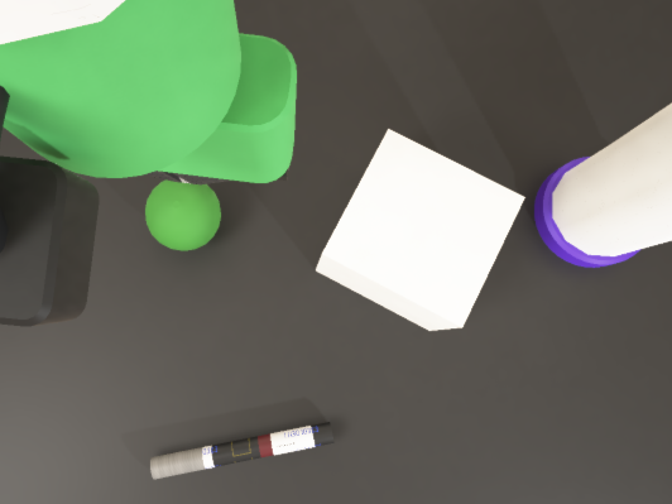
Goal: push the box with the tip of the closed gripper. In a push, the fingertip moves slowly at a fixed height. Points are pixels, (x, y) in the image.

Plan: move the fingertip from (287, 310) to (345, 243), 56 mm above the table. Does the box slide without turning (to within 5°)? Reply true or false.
false
